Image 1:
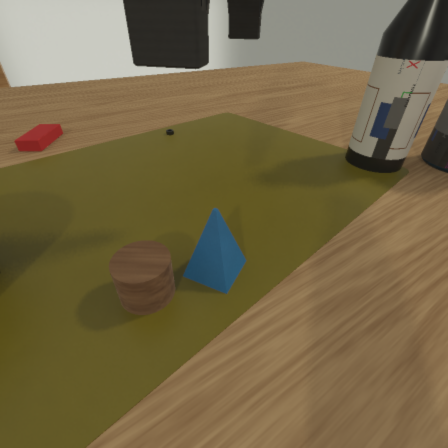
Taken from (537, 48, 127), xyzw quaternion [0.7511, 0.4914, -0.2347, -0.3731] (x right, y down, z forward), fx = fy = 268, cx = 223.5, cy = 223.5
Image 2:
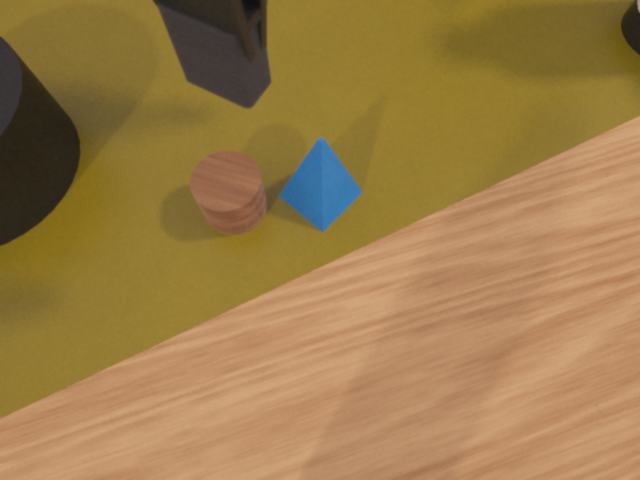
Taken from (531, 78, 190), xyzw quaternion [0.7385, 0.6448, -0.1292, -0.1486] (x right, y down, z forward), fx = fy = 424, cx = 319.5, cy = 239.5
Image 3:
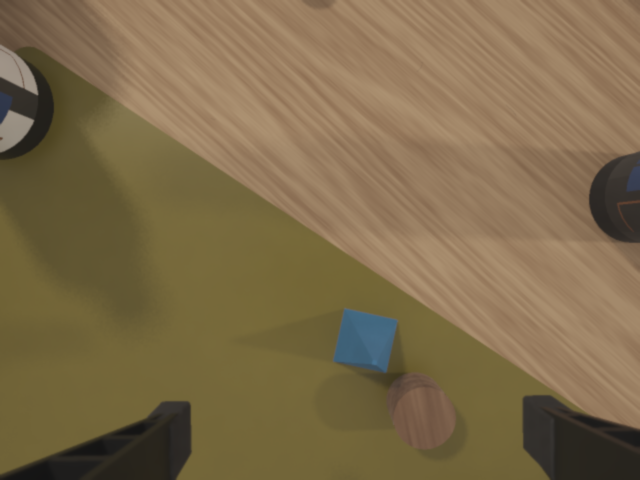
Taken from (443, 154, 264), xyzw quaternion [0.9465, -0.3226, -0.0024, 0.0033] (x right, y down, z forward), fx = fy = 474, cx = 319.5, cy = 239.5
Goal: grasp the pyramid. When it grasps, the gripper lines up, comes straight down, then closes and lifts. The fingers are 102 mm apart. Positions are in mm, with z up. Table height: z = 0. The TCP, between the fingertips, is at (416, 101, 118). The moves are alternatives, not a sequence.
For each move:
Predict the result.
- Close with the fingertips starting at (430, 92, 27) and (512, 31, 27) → A finger hits the pyramid on the way in.
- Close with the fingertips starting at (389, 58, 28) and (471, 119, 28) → It's held firmly, and lifts cleanly.
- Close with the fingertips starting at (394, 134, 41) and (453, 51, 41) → It's held firmly, and lifts cleanly.
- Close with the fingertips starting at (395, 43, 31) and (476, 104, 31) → The fingers miss it, and close on air.
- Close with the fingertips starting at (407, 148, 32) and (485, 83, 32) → The fingers miss it, and close on air.
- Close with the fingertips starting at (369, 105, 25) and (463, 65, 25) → It slips out as the fingers close.
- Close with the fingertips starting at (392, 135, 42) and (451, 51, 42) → It's held firmly, and lifts cleanly.
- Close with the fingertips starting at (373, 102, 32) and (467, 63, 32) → It slips out as the fingers close.
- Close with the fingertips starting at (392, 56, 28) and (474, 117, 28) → It's held firmly, and lifts cleanly.
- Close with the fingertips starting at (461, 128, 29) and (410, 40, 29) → It slips out as the fingers close.
